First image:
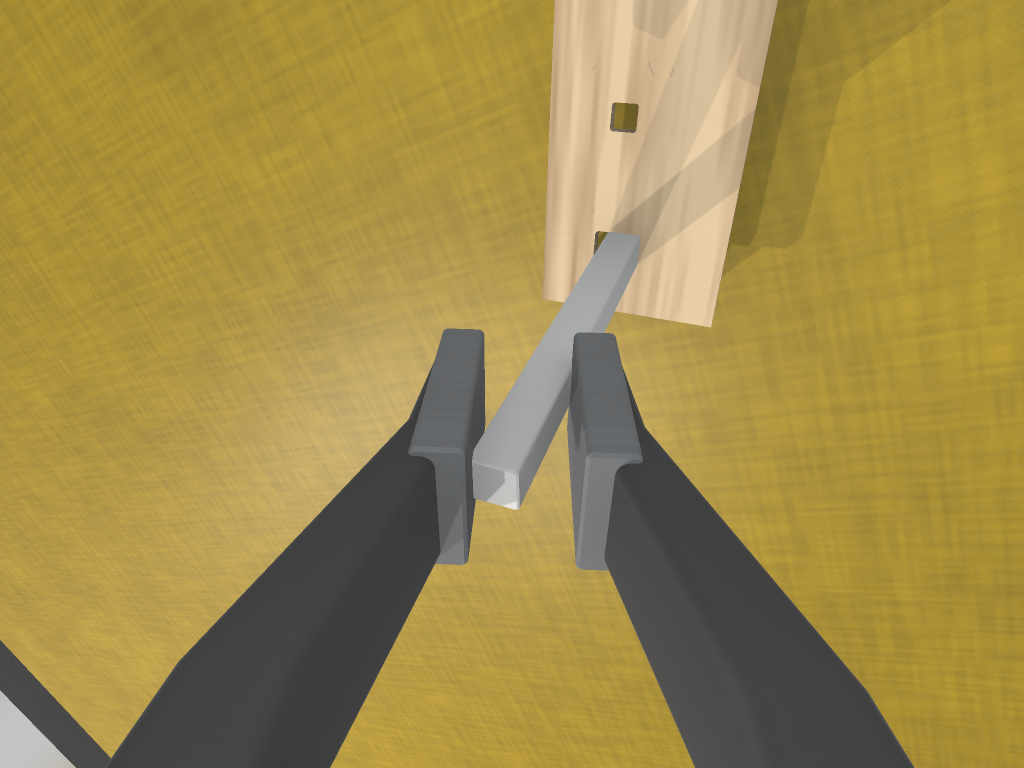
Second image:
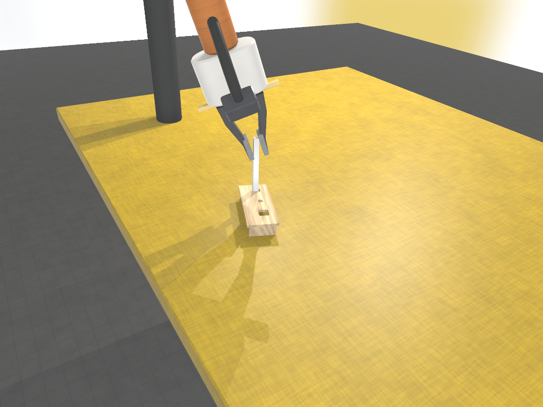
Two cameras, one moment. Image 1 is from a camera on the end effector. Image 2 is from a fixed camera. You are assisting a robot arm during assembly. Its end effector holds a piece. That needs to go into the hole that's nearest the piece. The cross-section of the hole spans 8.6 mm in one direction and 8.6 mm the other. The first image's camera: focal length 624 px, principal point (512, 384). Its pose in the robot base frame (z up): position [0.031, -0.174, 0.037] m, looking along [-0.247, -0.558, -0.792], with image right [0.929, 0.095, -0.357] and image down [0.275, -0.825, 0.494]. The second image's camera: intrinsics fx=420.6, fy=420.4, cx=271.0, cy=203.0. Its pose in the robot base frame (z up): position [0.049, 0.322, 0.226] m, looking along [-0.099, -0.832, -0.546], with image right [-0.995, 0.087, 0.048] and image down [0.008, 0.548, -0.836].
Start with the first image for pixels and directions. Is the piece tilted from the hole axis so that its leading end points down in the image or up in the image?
up

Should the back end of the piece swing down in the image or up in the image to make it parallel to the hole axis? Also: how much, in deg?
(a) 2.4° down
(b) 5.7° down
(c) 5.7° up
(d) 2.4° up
c

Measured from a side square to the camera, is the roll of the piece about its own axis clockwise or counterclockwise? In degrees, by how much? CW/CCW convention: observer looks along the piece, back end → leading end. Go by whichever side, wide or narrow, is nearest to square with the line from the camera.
counterclockwise, 21.7°

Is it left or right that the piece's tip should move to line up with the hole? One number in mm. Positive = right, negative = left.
-3.0

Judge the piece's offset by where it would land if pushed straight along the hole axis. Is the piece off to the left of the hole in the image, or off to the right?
It's off to the right.

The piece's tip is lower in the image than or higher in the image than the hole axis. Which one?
higher

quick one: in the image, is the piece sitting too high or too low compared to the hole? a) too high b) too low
a

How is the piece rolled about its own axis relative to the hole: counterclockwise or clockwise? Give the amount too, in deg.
0.0°

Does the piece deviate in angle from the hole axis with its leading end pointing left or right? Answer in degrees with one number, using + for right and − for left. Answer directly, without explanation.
0.2
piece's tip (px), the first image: (622, 248)
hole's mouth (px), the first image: (610, 249)
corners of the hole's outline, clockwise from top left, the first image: (595, 230), (629, 235), (626, 268), (592, 263)
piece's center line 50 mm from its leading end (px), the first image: (562, 359)
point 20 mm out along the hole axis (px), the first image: (590, 278)
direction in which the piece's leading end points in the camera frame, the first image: [0.36, -0.58, 0.73]
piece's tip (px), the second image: (255, 190)
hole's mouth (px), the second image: (257, 190)
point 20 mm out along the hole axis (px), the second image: (257, 178)
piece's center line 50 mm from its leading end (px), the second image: (255, 159)
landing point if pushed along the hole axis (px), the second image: (255, 190)
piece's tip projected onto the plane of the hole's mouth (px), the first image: (623, 247)

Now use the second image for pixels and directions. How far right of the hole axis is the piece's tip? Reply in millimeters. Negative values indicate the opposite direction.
-2.8

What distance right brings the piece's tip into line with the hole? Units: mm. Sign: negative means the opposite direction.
2.8
